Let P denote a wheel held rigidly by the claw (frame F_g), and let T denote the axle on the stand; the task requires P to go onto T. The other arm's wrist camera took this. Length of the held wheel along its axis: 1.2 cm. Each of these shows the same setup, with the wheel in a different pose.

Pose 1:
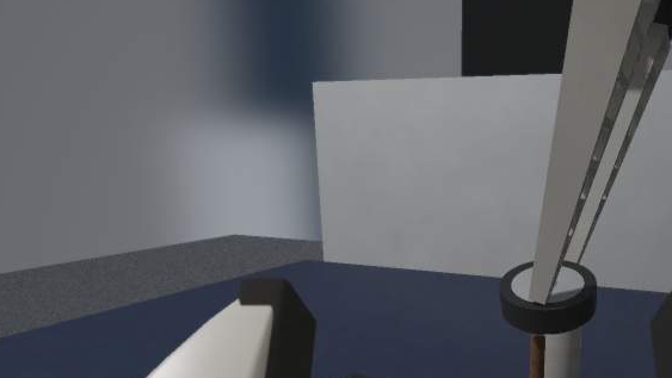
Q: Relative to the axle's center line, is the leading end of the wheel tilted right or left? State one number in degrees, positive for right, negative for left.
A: 4
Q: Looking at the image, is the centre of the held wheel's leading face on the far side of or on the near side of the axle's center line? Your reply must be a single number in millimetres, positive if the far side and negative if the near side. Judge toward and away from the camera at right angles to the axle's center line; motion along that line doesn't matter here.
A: -11

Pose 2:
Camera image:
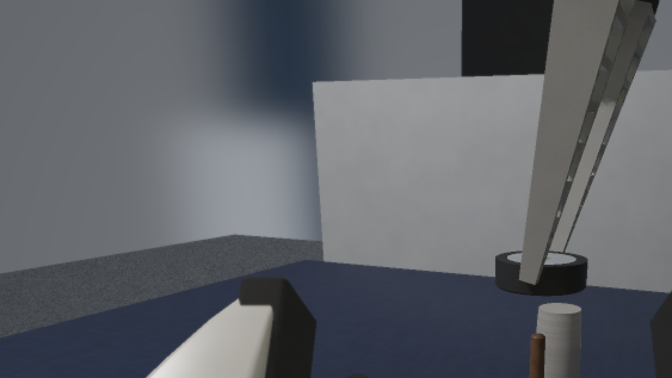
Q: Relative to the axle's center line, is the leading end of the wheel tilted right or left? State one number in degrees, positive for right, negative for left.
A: 0
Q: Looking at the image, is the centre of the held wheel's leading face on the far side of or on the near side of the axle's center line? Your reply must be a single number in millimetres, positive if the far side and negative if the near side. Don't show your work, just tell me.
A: 0

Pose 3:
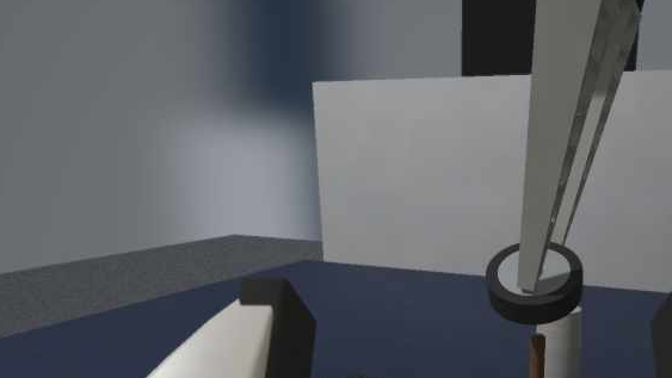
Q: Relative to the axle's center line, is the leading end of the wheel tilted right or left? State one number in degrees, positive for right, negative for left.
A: 4
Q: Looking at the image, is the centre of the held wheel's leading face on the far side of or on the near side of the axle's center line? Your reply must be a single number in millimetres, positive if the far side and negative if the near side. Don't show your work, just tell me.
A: -8

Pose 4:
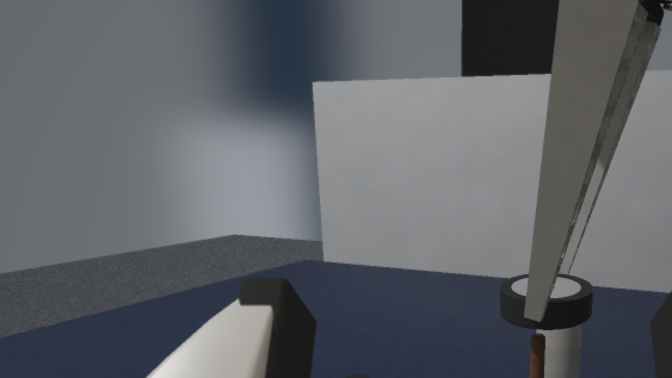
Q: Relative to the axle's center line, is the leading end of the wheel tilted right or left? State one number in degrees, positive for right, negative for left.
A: 1
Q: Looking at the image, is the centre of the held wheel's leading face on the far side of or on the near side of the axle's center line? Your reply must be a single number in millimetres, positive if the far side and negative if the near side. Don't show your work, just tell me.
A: -3
